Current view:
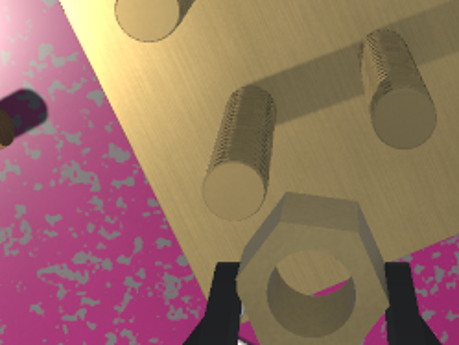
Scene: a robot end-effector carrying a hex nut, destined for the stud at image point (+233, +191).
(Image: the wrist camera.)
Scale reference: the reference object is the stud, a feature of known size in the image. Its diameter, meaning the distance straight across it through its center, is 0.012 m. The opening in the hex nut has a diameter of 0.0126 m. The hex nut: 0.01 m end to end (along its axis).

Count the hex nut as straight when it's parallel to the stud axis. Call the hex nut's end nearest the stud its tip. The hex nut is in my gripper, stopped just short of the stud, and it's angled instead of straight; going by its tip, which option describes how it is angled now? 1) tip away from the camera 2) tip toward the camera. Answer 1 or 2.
1
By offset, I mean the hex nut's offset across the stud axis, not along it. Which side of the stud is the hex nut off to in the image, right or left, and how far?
Right, 14.5 mm
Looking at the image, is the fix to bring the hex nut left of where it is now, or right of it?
The fix is to bring it left.
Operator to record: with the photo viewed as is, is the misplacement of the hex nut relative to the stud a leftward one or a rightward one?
Rightward
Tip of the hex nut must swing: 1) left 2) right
1
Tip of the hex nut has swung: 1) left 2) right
2
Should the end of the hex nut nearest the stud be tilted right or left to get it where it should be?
left
